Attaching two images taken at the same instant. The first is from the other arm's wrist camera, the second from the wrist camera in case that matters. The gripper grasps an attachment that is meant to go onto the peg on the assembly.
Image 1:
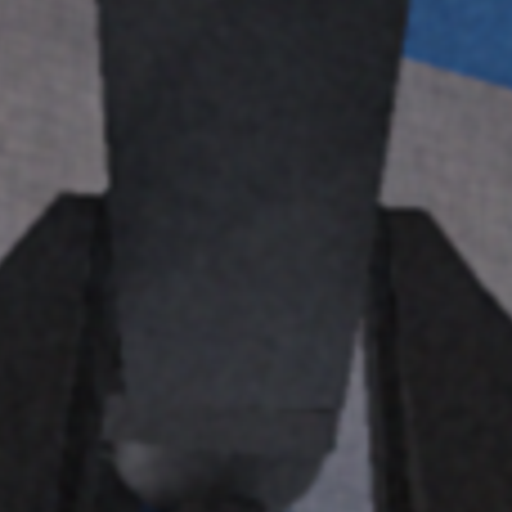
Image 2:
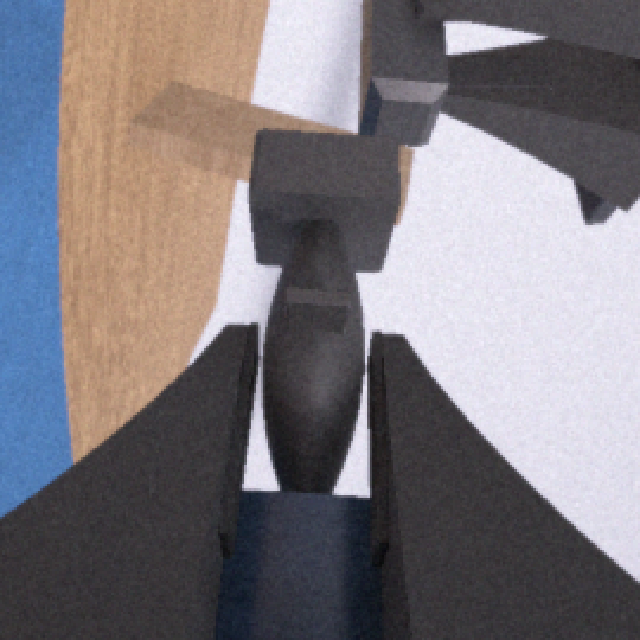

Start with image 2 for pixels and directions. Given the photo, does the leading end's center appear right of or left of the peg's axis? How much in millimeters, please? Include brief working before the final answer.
Leading end at [324, 177], peg at [401, 124]
Gap along the axis ≈ 10.9 mm
Pushed straight on, it lands at [329, 110]
Its miss has a component of 72.5 px left
Scale that way ≈ 7.12 px/mm
Offset = 72.5 / 7.12 = 10.2 mm
=> Left, 10.2 mm

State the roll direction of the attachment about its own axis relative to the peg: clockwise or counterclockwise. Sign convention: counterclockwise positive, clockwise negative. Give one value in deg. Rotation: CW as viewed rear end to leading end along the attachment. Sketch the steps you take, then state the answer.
Across its leading end, its midline runs from [259, 172] to [390, 181]
Matched to the peg, that would run from [258, 171] to [390, 183]
So it's rolled about 2° counterclockwise
=> 2

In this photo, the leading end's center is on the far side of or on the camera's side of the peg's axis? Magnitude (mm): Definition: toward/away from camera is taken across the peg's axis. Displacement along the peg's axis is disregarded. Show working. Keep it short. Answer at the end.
Image 2: leading end at [324, 177], peg at [401, 124]
Image 1: leading end at [218, 315], peg at [237, 355]
Let g be the gap along the axis, d the offset away from image 2's camera, and s the offset to the right in image 2
s ≈ -10.2 mm
In image 2 it looks 6.8 mm out along the axis: 0.81 g + 0.58 d + 0.04 s = 6.8
In image 1 it looks -1.7 mm across the axis (right is positive): 0.99 d - 0.11 s = -1.7
Solving: g = 10.9 mm, d = -2.9 mm
=> Camera's side, 2.9 mm
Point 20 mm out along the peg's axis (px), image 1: [233, 472]
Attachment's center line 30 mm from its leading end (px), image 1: [216, 470]
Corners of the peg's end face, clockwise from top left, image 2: [382, 99], [432, 103], [418, 147], [372, 143]
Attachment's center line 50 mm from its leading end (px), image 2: [301, 584]
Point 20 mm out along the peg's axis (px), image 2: [402, 252]
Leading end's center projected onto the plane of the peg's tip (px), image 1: [219, 241]

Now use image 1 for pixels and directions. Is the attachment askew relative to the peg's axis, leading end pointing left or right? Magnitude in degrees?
0°
